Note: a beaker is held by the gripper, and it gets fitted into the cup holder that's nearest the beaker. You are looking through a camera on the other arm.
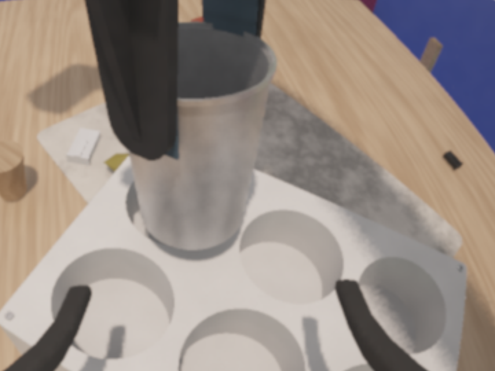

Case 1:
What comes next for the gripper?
Tilt the beaker's tail end 6° right and 4° towards the camera, pivoting on its leading end. Move the beaker 7.1 mm left and 14.3 mm away from the camera. Then guide it straight in.
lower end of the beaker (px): (192, 208)
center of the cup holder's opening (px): (178, 202)
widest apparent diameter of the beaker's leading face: 102 px
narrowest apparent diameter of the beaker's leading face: 76 px
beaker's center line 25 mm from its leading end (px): (192, 169)
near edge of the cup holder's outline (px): (171, 246)
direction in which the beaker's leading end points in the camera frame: [0.06, 0.72, 0.69]
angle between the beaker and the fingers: 0°
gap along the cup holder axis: 15.0 mm
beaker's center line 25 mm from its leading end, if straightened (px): (198, 172)
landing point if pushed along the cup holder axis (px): (189, 226)
